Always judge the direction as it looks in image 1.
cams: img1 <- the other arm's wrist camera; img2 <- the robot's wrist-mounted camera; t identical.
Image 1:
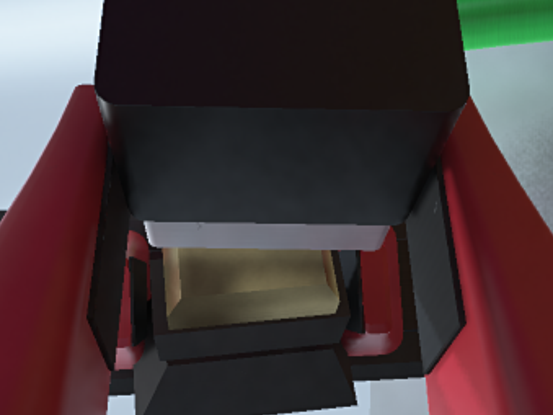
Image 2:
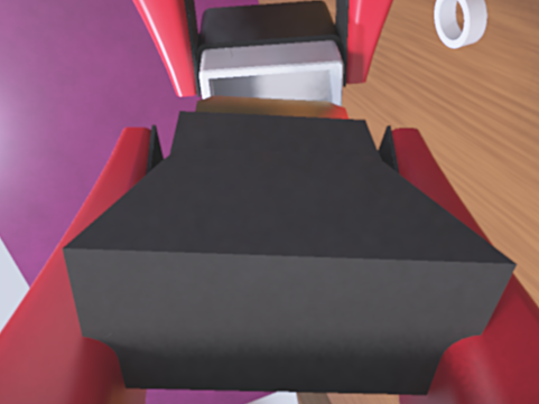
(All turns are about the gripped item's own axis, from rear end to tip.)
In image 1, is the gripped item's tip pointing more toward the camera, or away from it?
Toward

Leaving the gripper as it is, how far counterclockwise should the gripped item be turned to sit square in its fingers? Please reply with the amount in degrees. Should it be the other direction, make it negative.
-3

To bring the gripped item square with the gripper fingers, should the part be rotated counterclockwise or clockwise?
Clockwise
